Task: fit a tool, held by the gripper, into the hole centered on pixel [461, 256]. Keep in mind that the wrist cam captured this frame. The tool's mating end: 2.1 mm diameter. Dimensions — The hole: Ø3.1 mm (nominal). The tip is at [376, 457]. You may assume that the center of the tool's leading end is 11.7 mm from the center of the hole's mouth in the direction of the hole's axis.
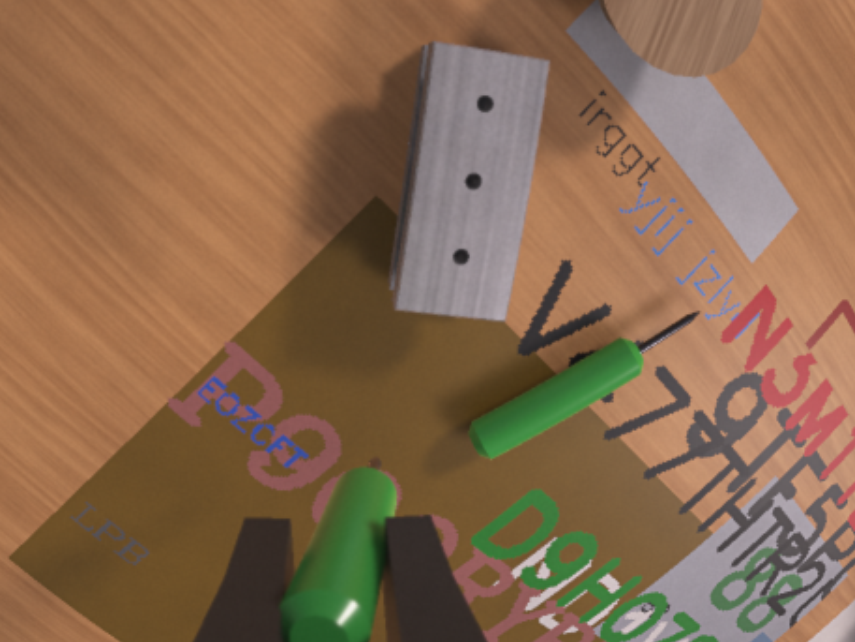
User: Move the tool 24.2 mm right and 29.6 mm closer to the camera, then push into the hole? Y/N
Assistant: No. Tilt the tool's tail end 4° right and 15° farther from the camera, pivoting on its tip. Then make that move, and slide it straight in.
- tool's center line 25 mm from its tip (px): [360, 509]
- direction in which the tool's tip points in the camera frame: [0.16, 0.04, 0.99]
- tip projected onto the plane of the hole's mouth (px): [374, 426]
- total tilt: 16°
